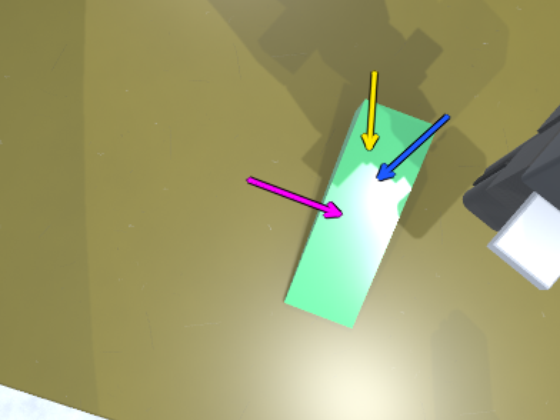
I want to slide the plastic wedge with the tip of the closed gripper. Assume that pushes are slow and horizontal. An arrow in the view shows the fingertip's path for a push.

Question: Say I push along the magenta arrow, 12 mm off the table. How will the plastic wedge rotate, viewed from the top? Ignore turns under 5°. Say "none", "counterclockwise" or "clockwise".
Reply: counterclockwise
